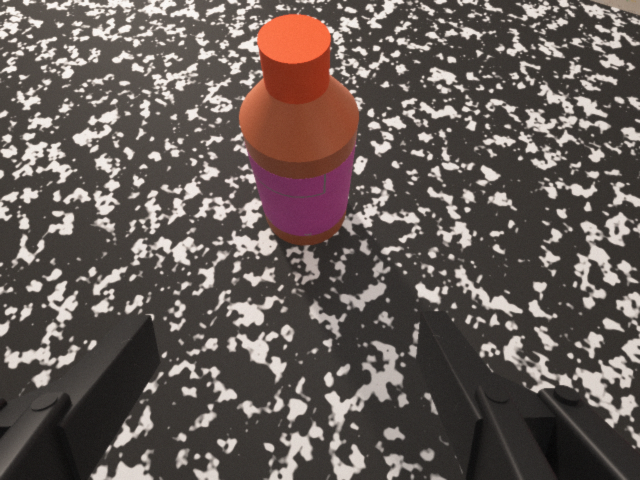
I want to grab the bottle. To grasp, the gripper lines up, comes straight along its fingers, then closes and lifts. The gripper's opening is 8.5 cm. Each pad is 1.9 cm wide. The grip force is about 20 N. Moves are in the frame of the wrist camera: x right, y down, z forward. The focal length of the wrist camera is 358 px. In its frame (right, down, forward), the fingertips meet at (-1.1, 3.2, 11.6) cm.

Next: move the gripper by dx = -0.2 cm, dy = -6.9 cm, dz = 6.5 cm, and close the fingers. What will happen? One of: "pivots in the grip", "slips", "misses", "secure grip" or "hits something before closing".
secure grip

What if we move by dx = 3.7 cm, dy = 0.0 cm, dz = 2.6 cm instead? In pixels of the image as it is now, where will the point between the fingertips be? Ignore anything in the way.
(387, 319)

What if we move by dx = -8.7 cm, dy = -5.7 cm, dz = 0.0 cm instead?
(19, 163)

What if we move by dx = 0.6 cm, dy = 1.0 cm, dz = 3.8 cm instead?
(310, 336)

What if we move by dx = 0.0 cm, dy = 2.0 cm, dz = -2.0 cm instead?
(280, 431)
